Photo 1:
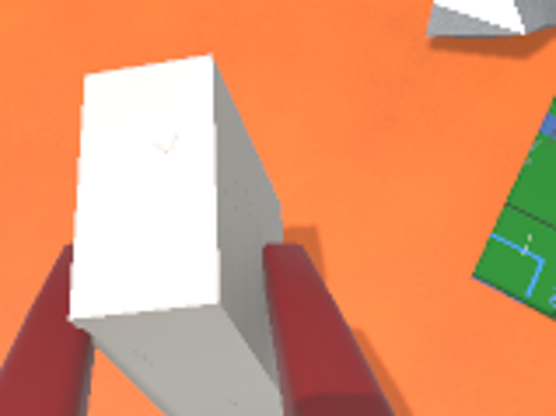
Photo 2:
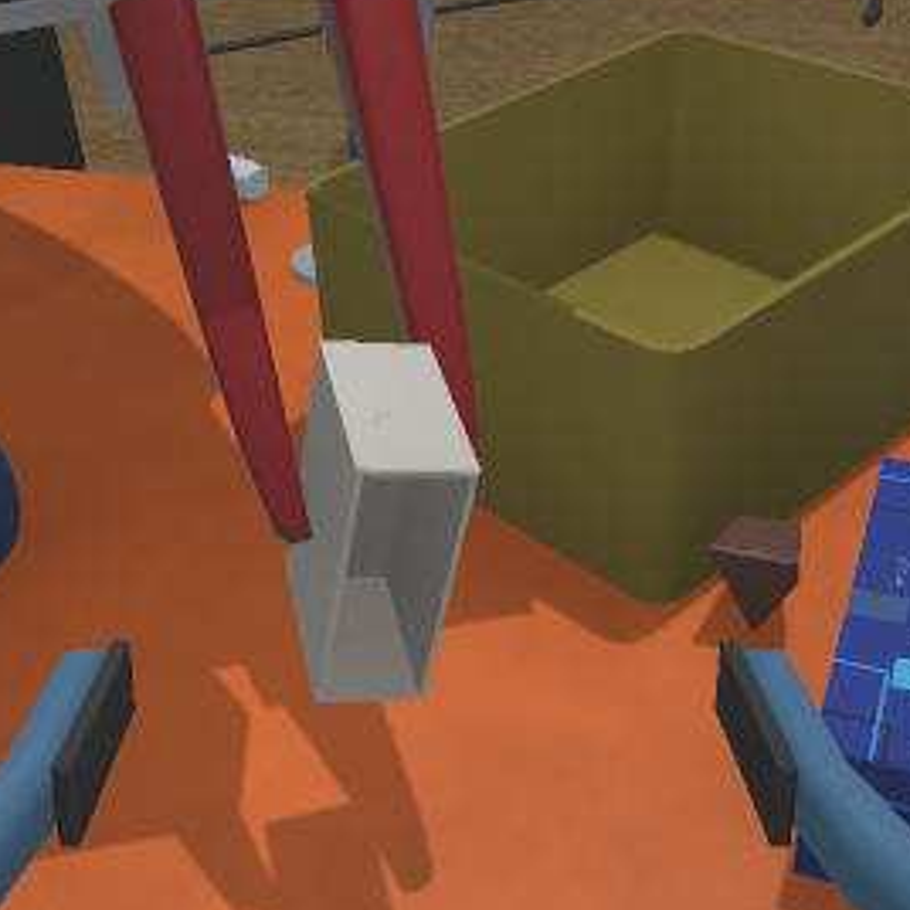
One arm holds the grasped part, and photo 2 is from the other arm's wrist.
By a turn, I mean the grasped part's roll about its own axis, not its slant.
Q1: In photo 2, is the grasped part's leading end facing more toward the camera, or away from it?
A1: Toward

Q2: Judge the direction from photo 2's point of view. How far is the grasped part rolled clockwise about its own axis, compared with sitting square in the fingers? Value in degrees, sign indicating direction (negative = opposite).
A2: 16

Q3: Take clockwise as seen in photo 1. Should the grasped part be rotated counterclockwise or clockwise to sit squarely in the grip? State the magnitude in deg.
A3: Clockwise, 16 degrees

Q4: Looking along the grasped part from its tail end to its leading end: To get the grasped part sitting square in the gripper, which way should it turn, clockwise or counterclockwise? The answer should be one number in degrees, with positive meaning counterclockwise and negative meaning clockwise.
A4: -16
